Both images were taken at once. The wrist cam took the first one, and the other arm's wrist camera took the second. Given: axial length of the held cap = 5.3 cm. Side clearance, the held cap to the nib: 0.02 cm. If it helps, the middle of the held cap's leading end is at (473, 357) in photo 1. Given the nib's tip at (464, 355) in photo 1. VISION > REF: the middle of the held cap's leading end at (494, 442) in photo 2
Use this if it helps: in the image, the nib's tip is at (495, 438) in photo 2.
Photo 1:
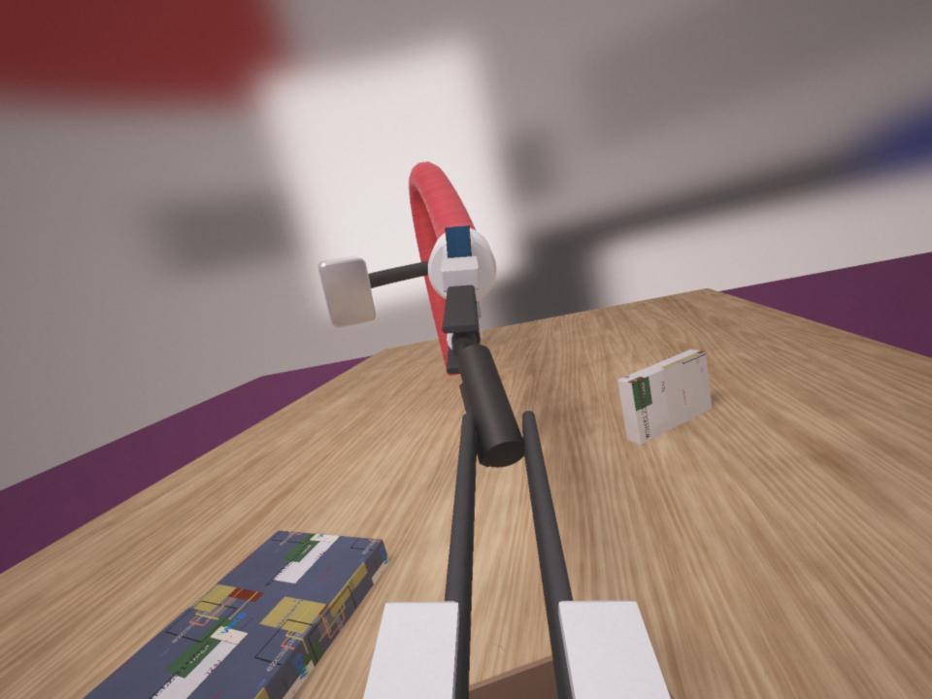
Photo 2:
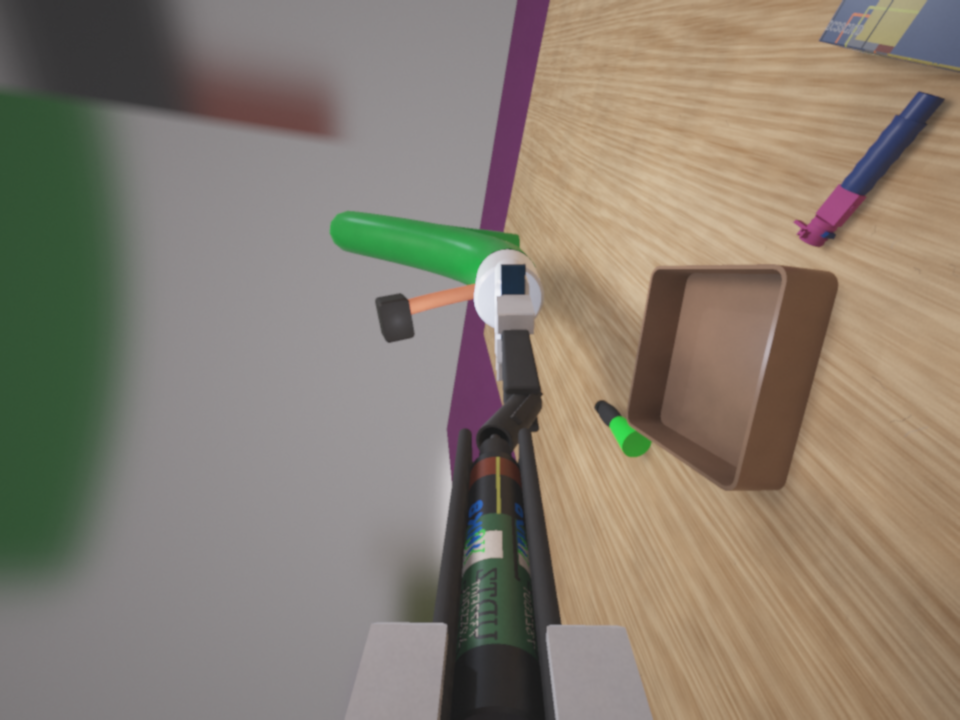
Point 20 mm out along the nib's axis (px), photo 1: (464, 374)
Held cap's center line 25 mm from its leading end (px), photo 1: (486, 397)
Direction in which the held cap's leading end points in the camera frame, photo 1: [-0.20, -0.65, 0.73]
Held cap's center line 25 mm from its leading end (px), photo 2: (511, 421)
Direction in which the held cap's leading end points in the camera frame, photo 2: [-0.36, 0.21, -0.91]
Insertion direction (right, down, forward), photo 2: [-0.03, 0.39, -0.92]
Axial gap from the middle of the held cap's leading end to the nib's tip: 4.0 mm
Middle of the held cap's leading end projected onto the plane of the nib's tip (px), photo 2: (494, 448)
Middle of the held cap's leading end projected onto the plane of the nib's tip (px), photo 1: (473, 353)
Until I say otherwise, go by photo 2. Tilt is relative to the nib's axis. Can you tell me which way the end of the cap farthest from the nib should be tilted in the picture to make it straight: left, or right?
Left
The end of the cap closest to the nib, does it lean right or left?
It leans left.
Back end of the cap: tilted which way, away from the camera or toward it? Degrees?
Away from the camera, 10°
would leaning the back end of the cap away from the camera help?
no
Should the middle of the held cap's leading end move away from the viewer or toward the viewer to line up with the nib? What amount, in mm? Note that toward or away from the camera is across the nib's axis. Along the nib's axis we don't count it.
4.6 mm toward
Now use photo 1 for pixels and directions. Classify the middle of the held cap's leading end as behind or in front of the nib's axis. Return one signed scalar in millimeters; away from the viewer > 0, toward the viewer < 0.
-0.6
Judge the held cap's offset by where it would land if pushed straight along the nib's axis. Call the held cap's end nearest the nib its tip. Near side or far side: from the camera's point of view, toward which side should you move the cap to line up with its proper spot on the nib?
Far side
